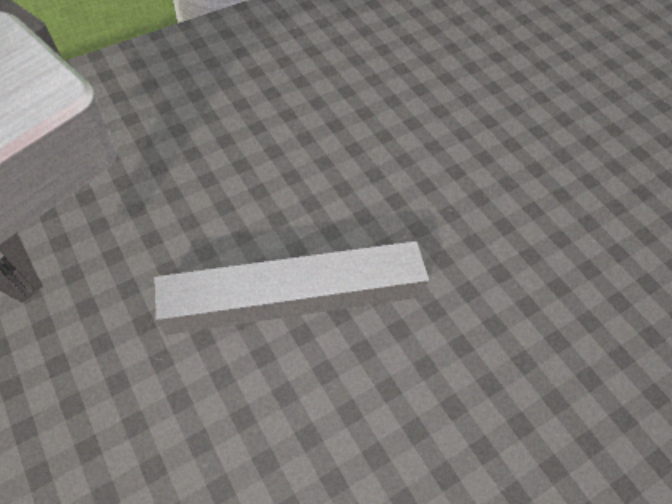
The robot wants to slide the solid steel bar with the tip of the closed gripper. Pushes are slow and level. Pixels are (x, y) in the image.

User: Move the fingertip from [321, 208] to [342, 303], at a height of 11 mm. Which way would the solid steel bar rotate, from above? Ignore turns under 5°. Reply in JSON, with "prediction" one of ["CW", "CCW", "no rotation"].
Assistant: {"prediction": "CW"}
